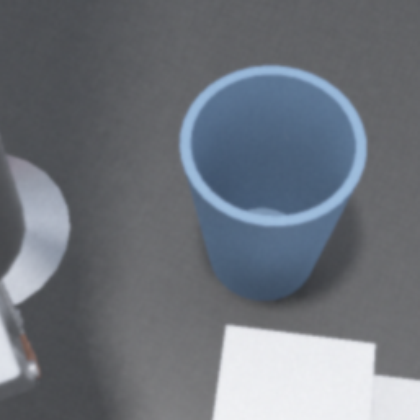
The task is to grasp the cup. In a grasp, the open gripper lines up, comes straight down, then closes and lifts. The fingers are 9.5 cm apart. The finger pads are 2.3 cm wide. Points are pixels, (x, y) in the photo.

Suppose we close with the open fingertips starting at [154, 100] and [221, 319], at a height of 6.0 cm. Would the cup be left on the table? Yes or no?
Yes
